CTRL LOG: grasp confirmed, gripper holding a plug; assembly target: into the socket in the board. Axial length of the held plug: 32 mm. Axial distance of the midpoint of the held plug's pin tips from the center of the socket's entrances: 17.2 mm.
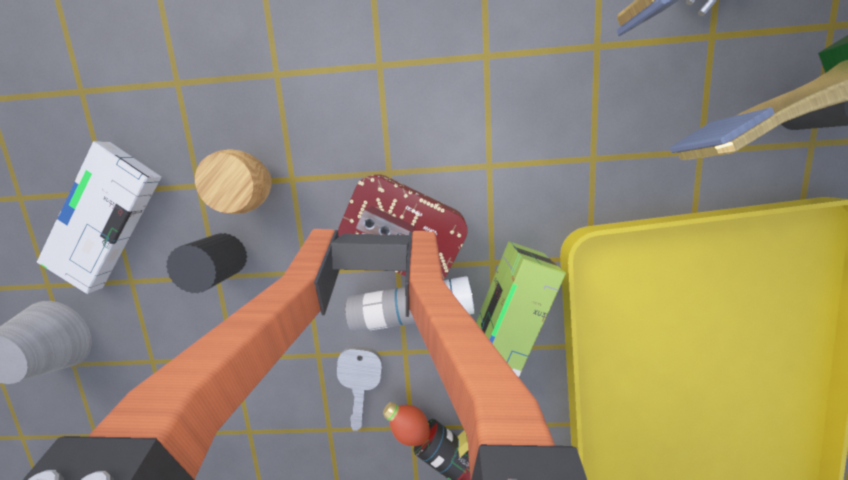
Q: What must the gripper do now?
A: Turn the plug 24.2 degrees clockwise, as seen from its rear end. Move the plug 1.9 mm to the left and 0.8 mm toward the bottom of the picture. Then slide it straight in.
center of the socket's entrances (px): [384, 230]
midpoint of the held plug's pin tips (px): [382, 237]
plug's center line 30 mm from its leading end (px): [370, 255]
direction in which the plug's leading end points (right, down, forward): [0.02, -0.19, 0.98]
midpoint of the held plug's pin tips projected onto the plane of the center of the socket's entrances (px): [388, 229]
